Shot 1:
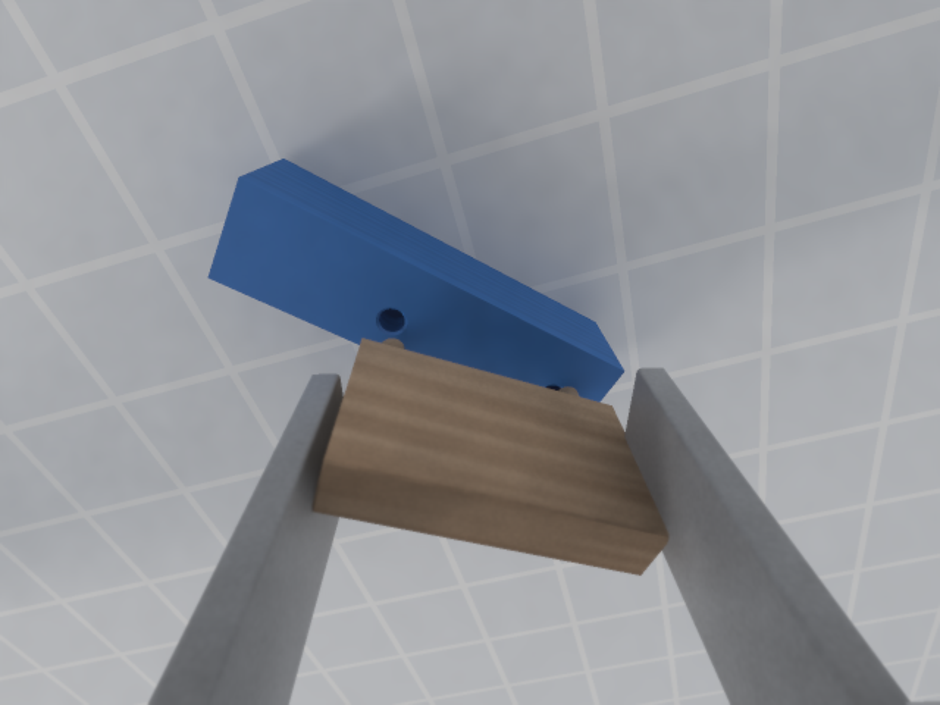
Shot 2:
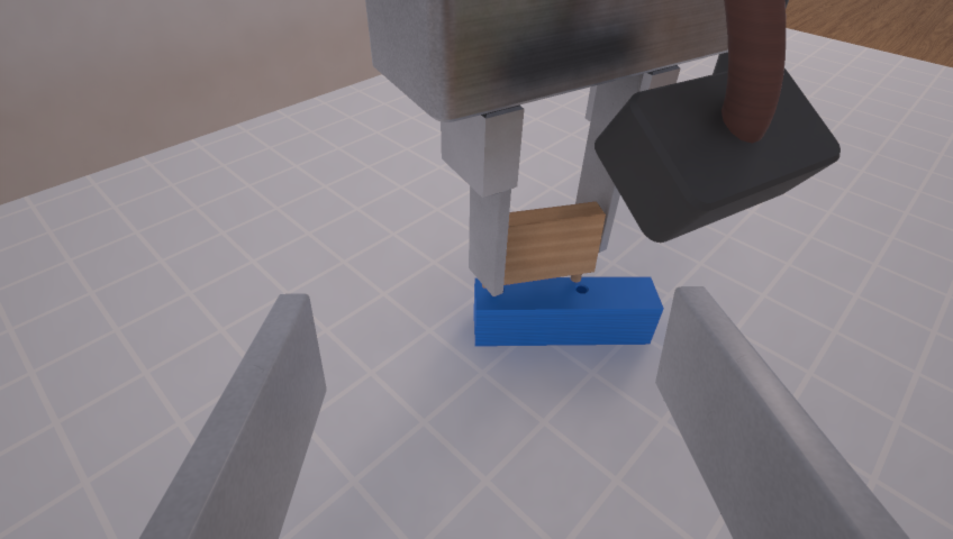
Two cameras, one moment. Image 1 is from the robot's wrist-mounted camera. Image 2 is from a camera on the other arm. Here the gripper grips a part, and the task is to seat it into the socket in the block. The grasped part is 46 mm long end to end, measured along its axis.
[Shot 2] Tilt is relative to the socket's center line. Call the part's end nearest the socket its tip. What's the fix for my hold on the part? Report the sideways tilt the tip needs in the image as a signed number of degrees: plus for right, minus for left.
-2°

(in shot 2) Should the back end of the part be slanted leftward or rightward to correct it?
It should be slanted rightward.

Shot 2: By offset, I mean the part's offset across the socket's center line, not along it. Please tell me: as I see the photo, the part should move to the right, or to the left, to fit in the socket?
To the right

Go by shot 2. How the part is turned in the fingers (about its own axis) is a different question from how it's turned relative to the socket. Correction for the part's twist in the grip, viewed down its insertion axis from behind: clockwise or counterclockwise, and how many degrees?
Counterclockwise 19°

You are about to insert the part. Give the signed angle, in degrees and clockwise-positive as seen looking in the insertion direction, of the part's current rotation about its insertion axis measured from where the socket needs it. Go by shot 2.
-10°

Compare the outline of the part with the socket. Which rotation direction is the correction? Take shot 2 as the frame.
Clockwise
